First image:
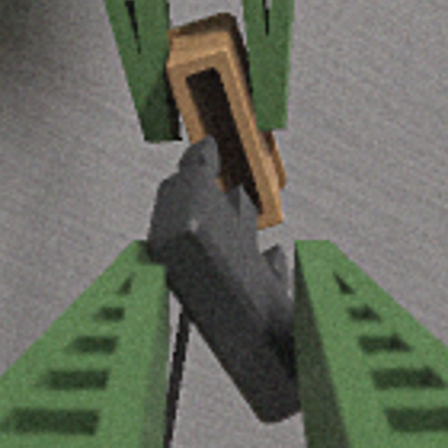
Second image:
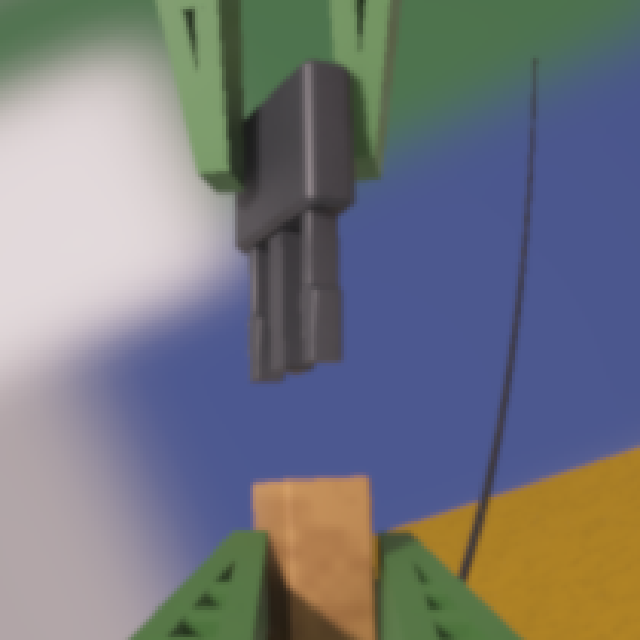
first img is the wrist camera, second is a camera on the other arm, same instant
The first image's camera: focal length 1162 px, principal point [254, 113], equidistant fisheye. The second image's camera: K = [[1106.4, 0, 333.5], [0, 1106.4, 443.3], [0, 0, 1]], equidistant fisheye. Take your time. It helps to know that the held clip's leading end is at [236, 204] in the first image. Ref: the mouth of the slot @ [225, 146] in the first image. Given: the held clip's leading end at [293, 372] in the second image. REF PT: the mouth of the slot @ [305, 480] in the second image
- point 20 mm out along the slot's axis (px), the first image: [224, 186]
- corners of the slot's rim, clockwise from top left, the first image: [183, 76], [217, 65], [266, 215], [233, 224]
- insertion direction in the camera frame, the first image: [-0.02, -0.26, 0.96]
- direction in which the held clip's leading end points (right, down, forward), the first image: [0.00, -0.30, 0.96]
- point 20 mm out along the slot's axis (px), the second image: [299, 330]
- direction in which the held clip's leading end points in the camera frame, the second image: [0.02, 1.00, -0.07]
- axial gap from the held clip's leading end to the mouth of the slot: 15.0 mm
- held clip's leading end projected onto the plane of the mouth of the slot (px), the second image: [298, 481]
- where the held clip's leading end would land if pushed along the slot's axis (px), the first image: [235, 173]

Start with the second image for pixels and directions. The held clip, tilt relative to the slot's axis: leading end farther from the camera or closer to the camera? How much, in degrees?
closer, 2°

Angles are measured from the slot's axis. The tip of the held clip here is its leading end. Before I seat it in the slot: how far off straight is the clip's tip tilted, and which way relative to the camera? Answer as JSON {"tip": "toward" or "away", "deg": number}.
{"tip": "toward", "deg": 2}

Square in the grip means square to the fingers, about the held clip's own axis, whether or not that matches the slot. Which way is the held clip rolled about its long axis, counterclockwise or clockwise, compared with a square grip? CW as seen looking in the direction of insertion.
counterclockwise

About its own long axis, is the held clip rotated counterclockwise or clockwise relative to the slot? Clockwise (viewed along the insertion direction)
counterclockwise

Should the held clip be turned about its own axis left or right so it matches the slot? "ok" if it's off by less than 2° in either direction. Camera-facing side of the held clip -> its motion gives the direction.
left

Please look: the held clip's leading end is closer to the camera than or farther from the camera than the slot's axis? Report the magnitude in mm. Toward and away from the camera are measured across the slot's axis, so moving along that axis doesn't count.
farther, 4.6 mm
